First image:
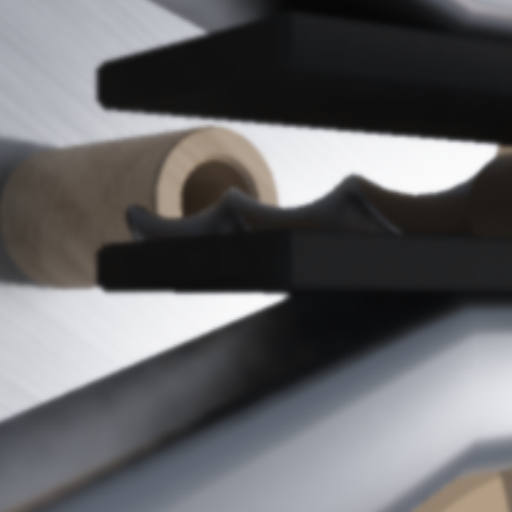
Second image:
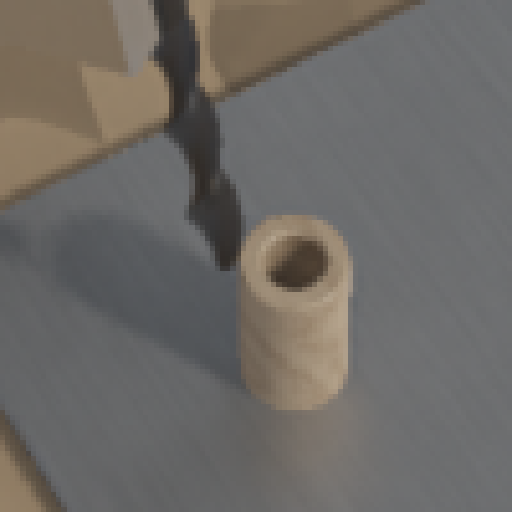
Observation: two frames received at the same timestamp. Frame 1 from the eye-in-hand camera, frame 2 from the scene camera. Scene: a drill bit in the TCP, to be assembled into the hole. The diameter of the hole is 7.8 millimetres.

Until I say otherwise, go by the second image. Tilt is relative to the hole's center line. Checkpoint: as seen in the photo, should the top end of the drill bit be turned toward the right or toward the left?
right
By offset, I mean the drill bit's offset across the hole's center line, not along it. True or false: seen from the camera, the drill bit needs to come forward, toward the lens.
True
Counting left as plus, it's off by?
8.6 mm
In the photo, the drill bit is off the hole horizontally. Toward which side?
The left side
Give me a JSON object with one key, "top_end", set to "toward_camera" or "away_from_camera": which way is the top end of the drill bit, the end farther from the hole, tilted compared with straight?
{"top_end": "away_from_camera"}
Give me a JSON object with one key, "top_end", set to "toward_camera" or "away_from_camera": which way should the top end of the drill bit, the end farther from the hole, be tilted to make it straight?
{"top_end": "toward_camera"}
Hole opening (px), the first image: (220, 203)
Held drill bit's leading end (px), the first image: (152, 238)
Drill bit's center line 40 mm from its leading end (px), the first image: (431, 214)
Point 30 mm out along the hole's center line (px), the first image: (461, 179)
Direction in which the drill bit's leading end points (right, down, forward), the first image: [-0.67, 0.00, 0.74]
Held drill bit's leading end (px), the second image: (223, 250)
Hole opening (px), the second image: (293, 260)
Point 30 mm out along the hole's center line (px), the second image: (293, 125)
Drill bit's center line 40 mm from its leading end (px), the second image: (172, 54)
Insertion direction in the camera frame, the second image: [0.06, 0.65, 0.76]
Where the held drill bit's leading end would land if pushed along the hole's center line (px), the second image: (223, 255)
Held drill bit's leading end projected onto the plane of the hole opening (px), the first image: (143, 239)
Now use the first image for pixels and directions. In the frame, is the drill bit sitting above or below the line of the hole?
Below
